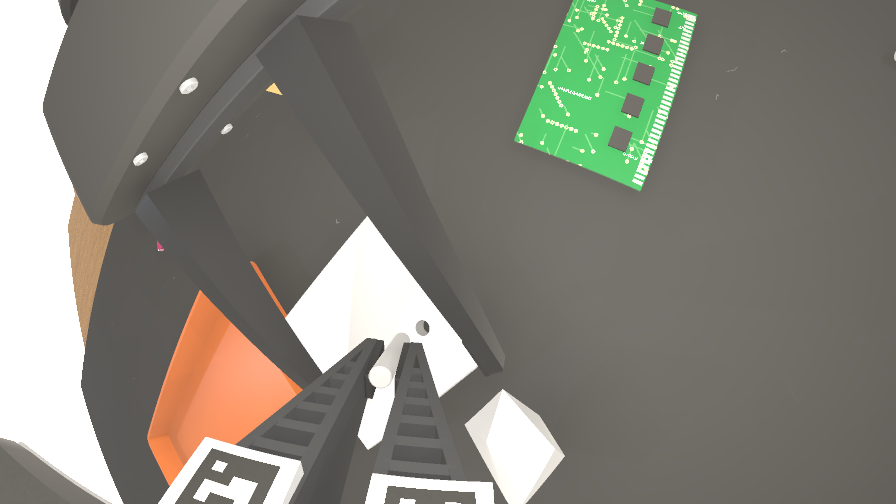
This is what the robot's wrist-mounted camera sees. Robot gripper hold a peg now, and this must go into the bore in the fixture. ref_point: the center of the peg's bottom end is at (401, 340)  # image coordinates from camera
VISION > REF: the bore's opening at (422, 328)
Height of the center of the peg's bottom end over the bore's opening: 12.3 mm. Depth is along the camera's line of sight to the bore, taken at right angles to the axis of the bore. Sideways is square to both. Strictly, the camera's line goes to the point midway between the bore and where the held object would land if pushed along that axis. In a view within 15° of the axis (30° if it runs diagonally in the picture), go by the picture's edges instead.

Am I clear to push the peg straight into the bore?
No. Swing the peg's tail end 9 deg up in the image and 23 deg away from the camera, pivoting on its tip. Shift the peg 2.1 mm up in the image and 1.8 mm towards the camera. Then guide it straight in.
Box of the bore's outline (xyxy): [415, 320, 429, 336]
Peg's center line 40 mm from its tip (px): (380, 377)
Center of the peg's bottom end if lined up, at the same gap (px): (404, 333)
